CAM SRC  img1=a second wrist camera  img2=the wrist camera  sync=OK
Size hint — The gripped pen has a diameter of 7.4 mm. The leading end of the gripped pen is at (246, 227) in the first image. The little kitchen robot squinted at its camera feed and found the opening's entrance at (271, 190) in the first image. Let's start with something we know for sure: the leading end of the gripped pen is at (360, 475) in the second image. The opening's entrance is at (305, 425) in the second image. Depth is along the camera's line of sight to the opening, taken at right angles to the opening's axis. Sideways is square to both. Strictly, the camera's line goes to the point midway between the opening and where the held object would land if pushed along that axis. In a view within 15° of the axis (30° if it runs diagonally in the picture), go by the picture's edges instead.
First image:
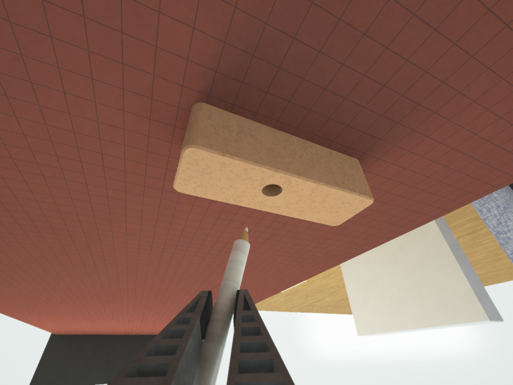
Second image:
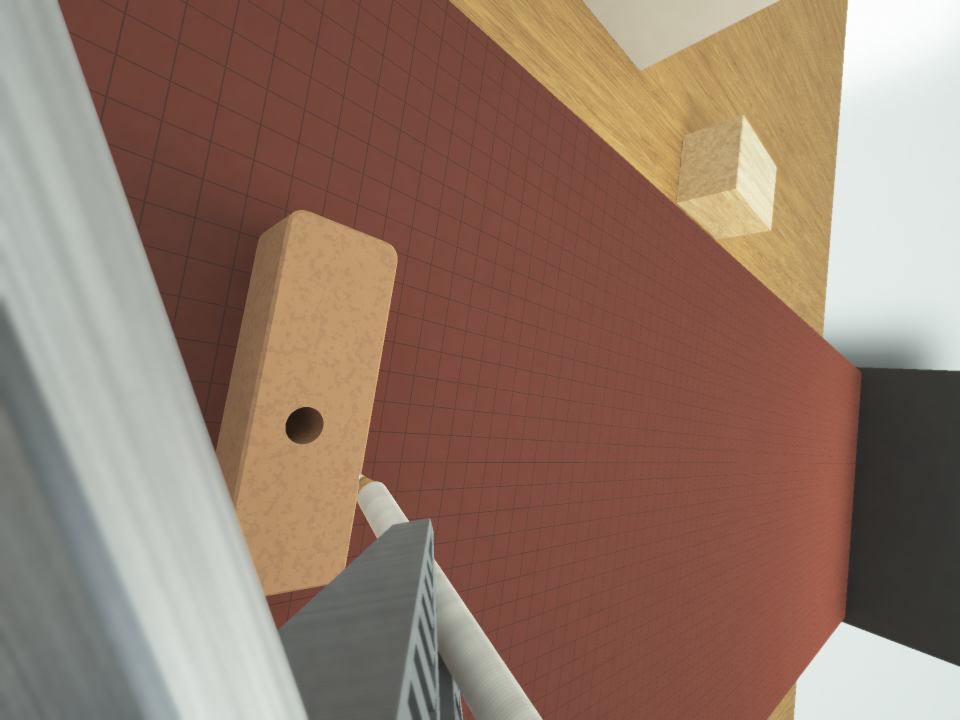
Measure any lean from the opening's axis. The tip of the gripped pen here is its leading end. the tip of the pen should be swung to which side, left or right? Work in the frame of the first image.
left
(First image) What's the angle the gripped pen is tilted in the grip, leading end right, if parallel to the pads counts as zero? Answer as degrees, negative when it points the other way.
12.2
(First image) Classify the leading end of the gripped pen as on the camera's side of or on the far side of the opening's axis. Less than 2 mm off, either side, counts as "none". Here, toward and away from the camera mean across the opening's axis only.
far side
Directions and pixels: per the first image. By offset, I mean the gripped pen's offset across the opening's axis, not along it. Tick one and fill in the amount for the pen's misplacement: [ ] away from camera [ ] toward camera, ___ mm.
Away from camera, 4 mm
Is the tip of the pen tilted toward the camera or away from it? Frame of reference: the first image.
away
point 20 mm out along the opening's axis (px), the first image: (274, 225)
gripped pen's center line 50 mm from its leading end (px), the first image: (212, 349)
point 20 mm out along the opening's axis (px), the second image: (333, 437)
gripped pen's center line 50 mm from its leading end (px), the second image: (450, 624)
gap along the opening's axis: 1.8 cm
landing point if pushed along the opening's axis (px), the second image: (332, 461)
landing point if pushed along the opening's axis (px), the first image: (246, 196)
